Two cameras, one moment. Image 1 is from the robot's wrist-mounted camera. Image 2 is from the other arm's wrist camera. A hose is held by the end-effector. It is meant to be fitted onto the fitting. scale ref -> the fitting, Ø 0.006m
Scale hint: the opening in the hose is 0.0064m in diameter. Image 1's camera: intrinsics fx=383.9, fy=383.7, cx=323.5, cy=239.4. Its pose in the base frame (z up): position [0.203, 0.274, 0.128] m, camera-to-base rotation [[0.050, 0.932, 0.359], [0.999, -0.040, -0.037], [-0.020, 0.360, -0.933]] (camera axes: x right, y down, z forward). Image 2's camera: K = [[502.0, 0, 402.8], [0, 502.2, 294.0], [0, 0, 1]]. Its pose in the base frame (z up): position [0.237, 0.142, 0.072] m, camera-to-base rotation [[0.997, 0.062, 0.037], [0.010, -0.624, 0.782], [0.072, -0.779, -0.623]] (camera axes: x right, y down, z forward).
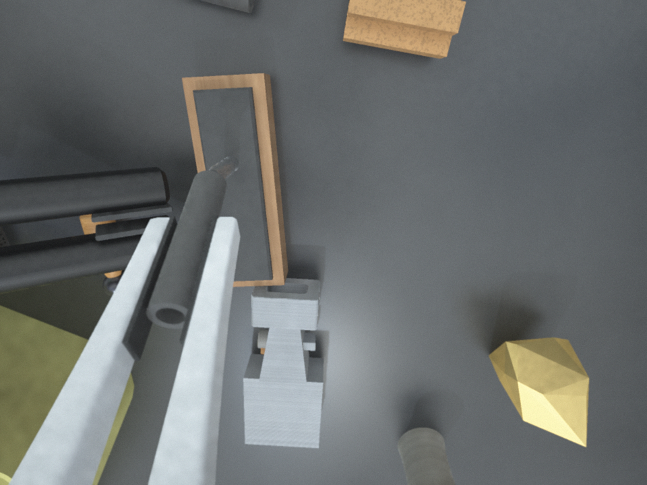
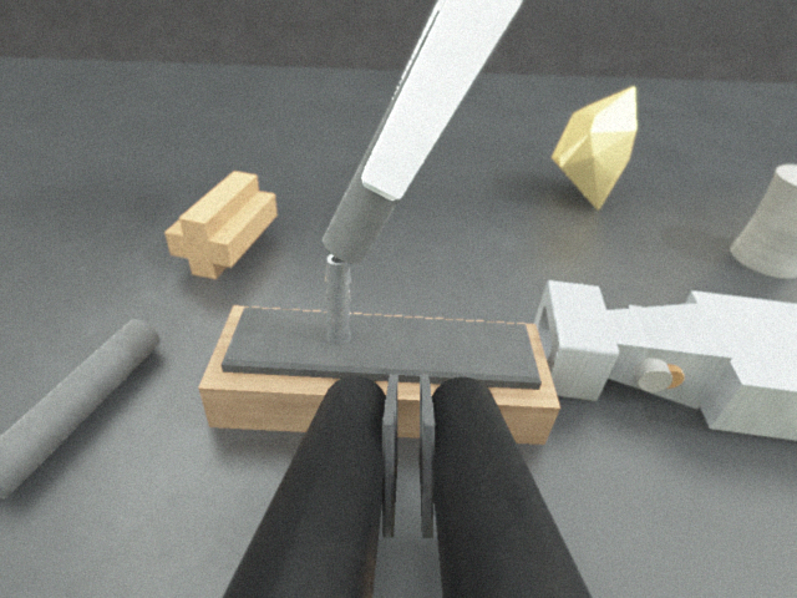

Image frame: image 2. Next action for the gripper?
Swing the hose's rear end 24° to the left, pivoting on its leading end. Shift the hose 1 mm to the left. Then guide it straight on.
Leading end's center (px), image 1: (210, 183)
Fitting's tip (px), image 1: (212, 177)
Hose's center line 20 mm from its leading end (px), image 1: (197, 226)
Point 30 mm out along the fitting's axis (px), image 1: (177, 202)
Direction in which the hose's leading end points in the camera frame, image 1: [-0.03, -0.70, 0.71]
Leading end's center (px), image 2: (343, 248)
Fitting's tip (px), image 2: (337, 259)
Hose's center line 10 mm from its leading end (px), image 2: (363, 212)
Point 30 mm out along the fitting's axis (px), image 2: (336, 126)
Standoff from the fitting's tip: 3 mm
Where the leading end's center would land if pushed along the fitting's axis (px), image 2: (343, 259)
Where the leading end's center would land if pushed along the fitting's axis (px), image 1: (213, 181)
